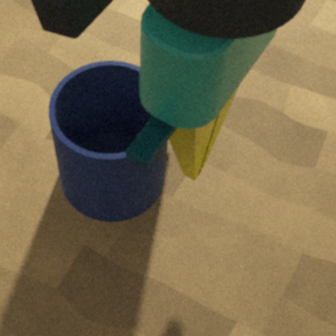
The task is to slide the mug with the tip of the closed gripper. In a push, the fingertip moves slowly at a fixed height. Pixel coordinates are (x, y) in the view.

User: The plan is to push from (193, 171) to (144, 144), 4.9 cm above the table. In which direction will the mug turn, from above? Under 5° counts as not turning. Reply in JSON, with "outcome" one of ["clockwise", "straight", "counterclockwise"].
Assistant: {"outcome": "straight"}
